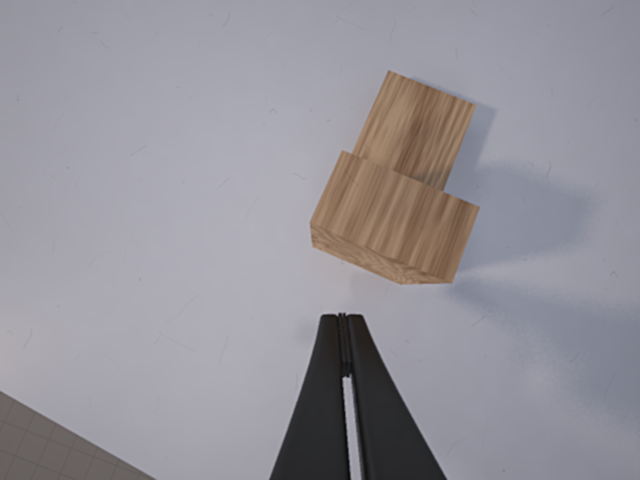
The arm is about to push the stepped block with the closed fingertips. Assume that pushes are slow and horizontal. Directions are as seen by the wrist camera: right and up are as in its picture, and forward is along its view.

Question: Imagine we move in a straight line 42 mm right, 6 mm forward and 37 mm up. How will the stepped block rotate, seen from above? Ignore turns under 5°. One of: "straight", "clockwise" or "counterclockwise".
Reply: counterclockwise

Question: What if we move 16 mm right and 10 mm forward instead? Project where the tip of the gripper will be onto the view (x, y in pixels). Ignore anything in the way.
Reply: (378, 314)

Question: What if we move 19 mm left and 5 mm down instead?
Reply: (294, 333)

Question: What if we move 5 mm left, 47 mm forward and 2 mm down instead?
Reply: (326, 301)

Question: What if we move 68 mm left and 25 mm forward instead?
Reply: (192, 307)

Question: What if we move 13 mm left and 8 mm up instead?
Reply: (308, 301)

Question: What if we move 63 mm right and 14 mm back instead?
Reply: (524, 330)
